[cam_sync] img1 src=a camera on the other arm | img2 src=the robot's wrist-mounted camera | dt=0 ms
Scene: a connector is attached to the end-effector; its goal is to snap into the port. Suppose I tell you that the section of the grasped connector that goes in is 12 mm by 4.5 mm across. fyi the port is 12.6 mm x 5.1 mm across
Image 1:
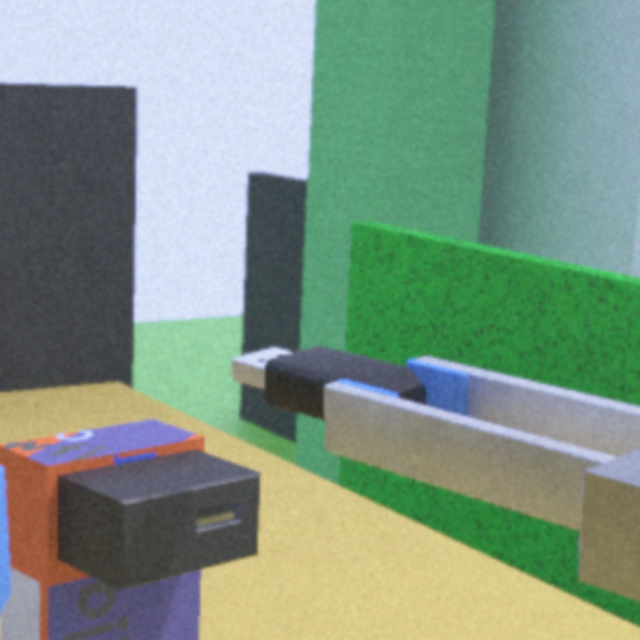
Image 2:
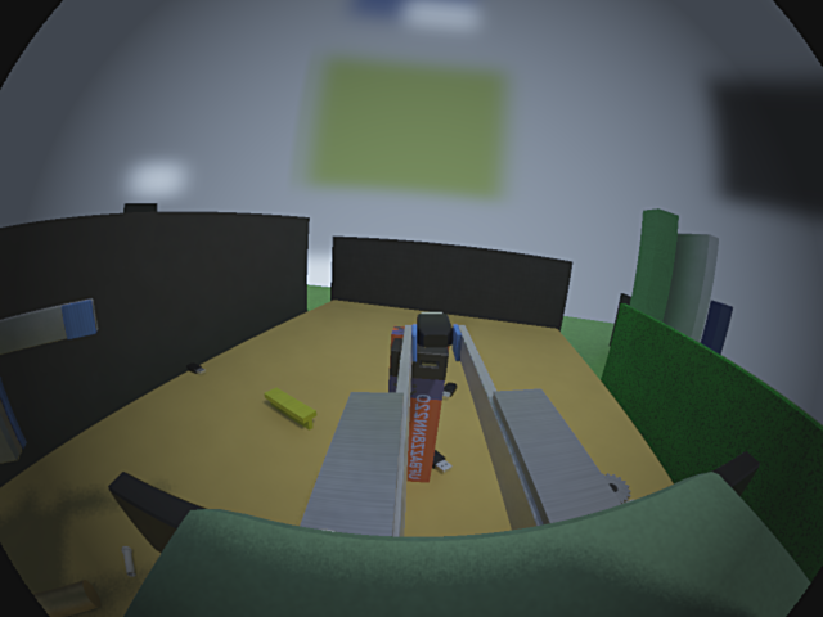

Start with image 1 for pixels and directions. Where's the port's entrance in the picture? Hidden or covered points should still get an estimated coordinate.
[219, 516]
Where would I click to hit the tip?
[253, 363]
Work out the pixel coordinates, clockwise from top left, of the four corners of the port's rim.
[196, 509], [242, 499], [241, 522], [196, 532]
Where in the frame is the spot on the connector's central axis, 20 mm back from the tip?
[321, 382]
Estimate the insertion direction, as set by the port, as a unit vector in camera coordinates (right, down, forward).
[-0.68, -0.21, 0.70]
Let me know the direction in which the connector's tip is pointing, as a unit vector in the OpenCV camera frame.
[-0.69, -0.21, 0.69]
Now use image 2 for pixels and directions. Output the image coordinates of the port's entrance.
[429, 364]
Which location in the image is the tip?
[431, 315]
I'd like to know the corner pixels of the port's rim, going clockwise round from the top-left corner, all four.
[420, 359], [439, 361], [438, 368], [419, 366]
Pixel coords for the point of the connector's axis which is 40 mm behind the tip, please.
[435, 339]
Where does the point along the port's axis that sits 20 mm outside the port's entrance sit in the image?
[429, 378]
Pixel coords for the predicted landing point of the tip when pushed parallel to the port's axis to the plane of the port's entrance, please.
[431, 310]
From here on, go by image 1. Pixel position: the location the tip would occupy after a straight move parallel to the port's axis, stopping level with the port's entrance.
[215, 352]
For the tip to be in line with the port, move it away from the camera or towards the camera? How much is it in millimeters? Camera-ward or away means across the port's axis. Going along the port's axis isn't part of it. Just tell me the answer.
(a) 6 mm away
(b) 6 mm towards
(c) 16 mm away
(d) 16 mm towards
c
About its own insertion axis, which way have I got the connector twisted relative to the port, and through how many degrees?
Counterclockwise, through 4.8 degrees.
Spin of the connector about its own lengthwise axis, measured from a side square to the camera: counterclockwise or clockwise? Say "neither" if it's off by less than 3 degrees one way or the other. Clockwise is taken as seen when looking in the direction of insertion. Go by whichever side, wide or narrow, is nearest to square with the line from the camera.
counterclockwise
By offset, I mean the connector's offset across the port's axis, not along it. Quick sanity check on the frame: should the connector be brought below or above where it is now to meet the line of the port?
Below
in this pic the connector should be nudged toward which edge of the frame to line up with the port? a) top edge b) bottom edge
b
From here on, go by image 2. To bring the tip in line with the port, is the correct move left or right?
left
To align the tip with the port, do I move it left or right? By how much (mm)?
left, 3 mm
